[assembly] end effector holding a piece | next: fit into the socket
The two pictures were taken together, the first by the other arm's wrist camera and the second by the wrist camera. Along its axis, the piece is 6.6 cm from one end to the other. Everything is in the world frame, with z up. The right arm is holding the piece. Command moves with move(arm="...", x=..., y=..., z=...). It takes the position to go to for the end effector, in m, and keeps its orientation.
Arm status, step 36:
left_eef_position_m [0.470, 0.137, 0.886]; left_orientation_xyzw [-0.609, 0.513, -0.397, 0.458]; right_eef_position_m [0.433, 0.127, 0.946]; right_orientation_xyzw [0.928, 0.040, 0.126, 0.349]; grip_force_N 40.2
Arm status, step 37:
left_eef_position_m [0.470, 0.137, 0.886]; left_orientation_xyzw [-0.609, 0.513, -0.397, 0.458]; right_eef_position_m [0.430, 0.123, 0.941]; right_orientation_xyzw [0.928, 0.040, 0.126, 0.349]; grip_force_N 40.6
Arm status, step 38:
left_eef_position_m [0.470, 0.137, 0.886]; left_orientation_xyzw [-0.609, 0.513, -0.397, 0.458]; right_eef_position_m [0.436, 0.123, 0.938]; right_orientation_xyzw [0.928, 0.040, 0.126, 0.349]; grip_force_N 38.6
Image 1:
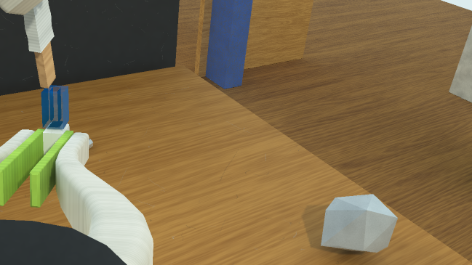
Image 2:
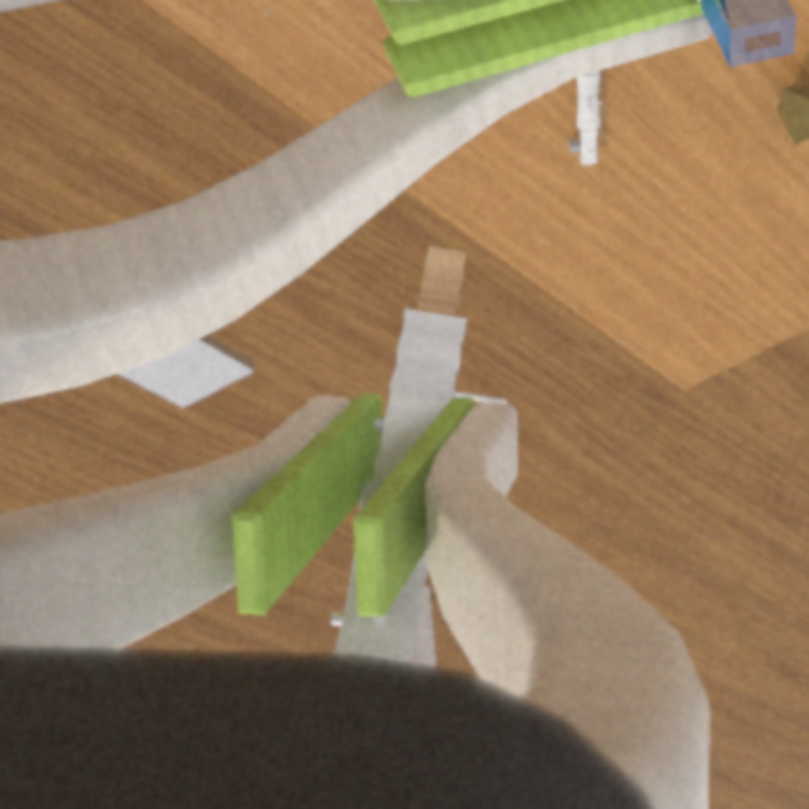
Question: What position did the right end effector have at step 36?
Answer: [0.433, 0.127, 0.946]

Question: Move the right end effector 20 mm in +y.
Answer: move(arm="right", x=0.436, y=0.143, z=0.938)
